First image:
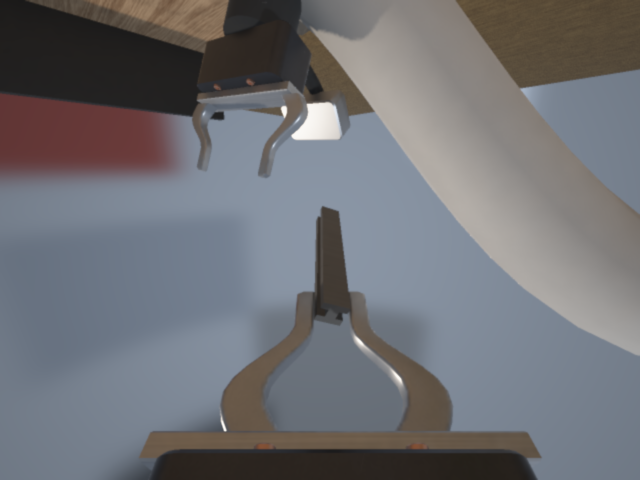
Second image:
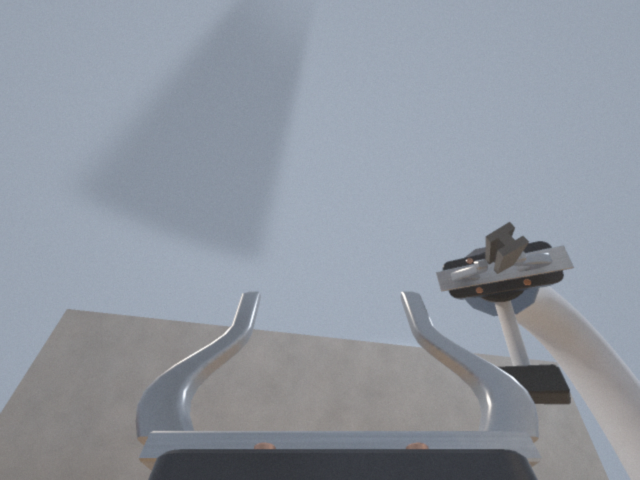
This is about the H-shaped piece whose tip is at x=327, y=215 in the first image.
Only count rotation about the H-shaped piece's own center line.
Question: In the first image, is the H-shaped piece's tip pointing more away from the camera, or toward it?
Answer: away

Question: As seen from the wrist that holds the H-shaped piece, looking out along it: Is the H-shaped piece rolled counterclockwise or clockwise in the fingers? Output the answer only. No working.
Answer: clockwise
